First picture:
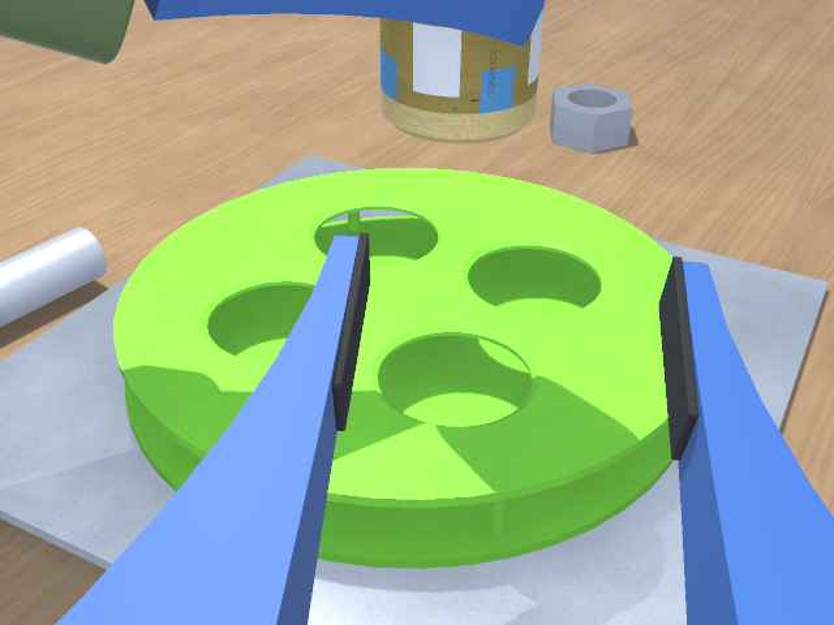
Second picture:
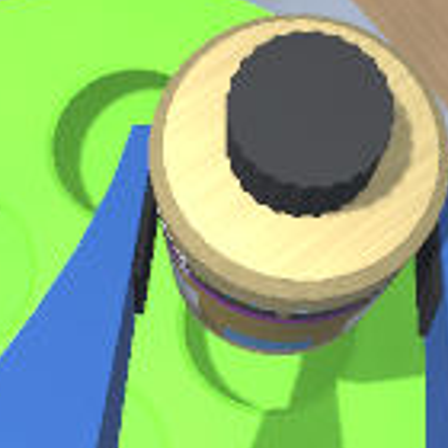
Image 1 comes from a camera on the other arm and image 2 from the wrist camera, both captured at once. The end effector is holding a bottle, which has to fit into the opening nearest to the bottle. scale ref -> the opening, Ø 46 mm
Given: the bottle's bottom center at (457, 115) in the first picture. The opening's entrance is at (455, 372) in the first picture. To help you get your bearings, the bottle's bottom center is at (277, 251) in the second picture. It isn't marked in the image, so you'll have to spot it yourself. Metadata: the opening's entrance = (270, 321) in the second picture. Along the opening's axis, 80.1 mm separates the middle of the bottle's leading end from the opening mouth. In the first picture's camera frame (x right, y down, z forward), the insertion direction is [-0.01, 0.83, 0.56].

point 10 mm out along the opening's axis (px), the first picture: (456, 345)
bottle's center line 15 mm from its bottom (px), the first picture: (459, 57)
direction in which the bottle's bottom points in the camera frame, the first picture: [-0.01, 0.83, 0.56]
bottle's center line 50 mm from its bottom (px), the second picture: (299, 158)
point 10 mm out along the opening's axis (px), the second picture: (272, 314)
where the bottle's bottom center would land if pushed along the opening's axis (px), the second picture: (260, 324)
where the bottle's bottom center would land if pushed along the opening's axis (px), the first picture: (448, 367)
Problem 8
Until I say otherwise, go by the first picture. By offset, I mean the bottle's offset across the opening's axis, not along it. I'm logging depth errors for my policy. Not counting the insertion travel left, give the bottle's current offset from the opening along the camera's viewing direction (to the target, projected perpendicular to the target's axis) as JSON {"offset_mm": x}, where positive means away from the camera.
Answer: {"offset_mm": 2.1}
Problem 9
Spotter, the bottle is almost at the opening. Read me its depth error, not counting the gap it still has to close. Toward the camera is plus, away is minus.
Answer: -2.1 mm
